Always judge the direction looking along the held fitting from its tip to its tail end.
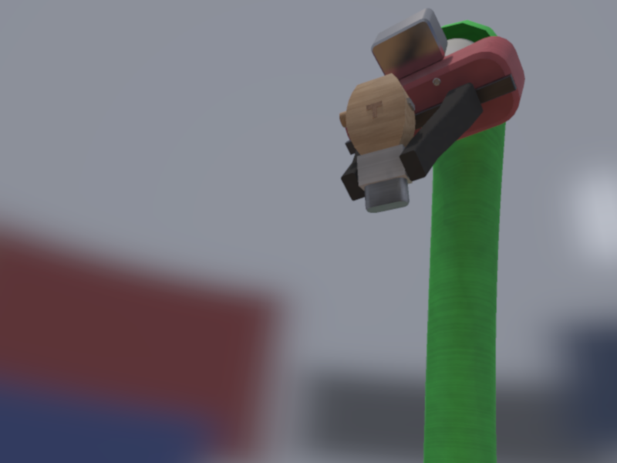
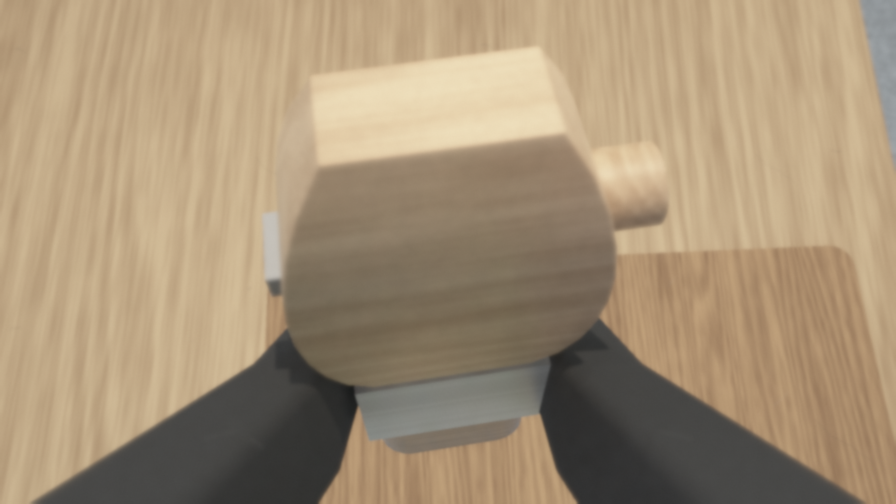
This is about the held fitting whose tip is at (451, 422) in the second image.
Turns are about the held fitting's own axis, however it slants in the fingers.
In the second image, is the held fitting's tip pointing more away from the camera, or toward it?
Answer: Away

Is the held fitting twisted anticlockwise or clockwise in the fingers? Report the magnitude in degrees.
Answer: Clockwise, 9°
